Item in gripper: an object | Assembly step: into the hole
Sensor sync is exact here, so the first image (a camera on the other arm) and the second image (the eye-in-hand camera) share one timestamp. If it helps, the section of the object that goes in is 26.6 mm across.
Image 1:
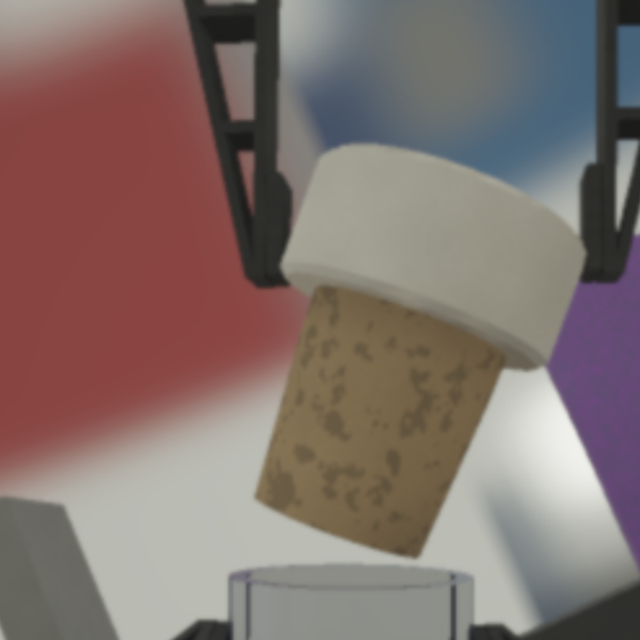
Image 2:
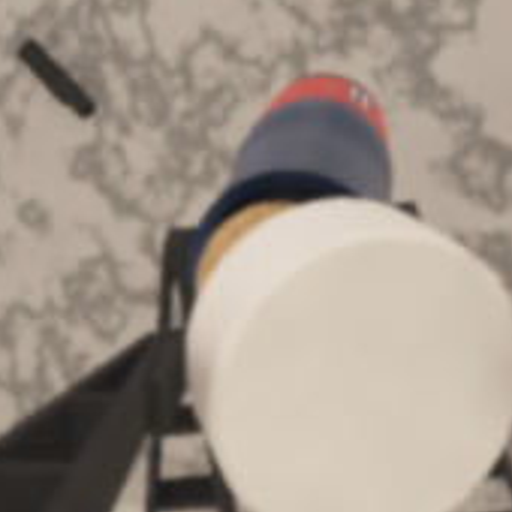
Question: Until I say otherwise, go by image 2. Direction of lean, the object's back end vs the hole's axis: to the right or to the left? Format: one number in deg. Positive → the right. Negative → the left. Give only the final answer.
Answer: 19
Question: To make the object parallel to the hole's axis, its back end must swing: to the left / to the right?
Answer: Left
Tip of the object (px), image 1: [337, 526]
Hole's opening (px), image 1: [351, 574]
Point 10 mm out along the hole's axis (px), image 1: [352, 498]
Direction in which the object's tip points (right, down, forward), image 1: [-0.34, 0.94, 0.02]
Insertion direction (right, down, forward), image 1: [-0.01, 1.00, -0.04]
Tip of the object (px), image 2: [273, 278]
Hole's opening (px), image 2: [290, 270]
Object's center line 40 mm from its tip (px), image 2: [363, 378]
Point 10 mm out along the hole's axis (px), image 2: [285, 289]
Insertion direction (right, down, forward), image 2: [0.02, -0.16, 0.99]
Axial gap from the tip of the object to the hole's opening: 6.4 mm
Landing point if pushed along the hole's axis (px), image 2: [277, 267]
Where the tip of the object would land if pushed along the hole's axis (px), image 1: [336, 574]
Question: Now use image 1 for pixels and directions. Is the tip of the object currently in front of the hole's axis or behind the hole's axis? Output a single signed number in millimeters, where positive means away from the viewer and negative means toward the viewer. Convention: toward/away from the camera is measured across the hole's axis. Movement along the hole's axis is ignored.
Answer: 0.8
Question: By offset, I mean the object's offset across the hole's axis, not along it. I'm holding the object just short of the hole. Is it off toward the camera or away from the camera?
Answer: It's off away from the camera.
